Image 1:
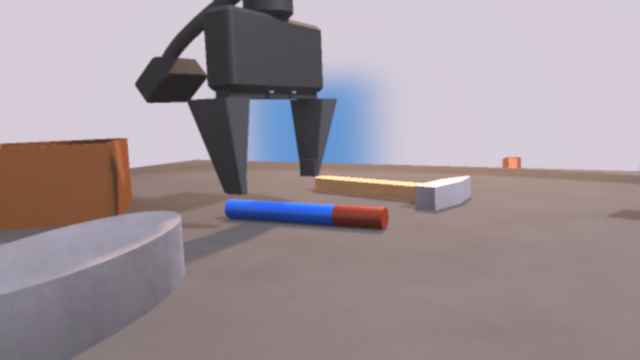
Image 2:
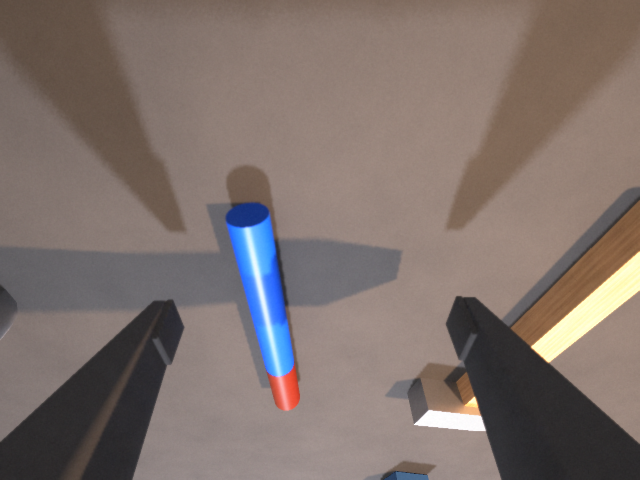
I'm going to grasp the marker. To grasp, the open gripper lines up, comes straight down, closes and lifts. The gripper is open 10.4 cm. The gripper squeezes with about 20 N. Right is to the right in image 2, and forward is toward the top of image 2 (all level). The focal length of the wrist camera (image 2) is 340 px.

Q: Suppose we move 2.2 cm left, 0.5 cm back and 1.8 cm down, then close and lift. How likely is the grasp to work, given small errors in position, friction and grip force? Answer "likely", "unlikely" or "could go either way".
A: could go either way
